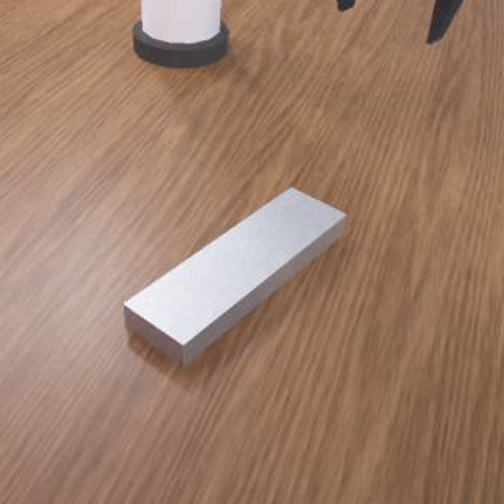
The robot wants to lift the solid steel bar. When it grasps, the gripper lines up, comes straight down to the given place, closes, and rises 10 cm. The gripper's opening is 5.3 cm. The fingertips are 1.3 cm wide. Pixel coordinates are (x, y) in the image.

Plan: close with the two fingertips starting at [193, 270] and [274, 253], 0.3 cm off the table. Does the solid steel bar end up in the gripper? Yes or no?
No
